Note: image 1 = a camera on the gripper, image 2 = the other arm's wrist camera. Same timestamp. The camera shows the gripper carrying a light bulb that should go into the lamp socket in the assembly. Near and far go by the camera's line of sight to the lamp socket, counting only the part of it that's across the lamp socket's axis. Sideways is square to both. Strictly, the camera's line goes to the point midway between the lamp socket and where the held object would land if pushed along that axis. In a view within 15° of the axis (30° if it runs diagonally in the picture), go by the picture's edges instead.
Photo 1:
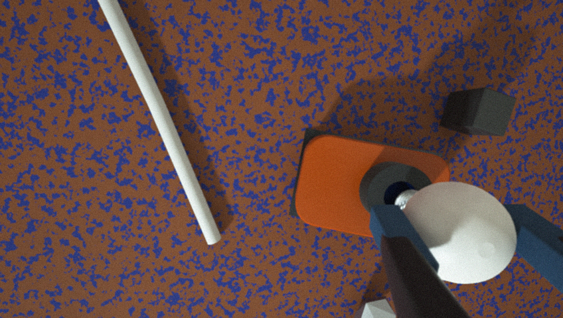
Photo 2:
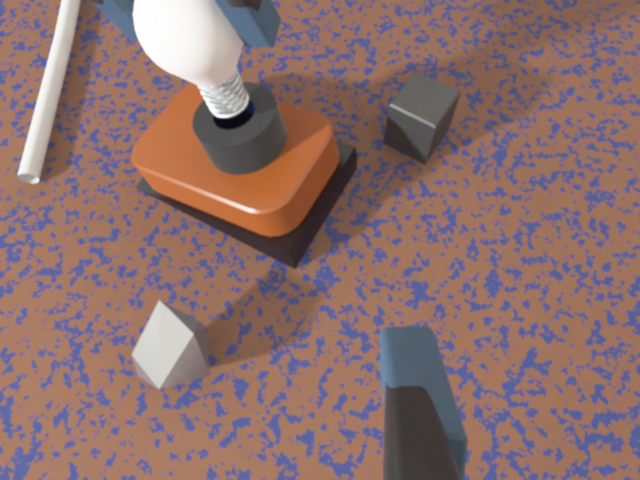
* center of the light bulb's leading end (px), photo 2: [229, 103]
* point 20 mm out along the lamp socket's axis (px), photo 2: [208, 59]
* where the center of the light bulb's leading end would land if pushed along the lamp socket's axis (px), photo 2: [236, 117]
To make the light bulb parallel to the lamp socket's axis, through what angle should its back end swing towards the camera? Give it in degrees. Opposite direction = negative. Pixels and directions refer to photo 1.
0
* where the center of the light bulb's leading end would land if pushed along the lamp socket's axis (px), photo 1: [404, 201]
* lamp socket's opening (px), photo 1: [400, 197]
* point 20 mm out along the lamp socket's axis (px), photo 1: [425, 212]
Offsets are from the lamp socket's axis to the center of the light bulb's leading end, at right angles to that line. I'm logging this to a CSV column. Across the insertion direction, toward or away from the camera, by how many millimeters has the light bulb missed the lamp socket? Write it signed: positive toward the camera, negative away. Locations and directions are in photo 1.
-2.0
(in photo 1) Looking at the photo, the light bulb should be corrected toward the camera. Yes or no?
Yes
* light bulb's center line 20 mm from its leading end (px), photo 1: [438, 221]
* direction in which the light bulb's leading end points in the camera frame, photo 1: [0.04, -0.09, 1.00]
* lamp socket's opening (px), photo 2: [233, 113]
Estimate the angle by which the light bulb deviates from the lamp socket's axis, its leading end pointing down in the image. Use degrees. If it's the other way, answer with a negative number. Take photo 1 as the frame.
0
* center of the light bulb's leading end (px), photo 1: [410, 204]
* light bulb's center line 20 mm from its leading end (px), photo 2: [203, 46]
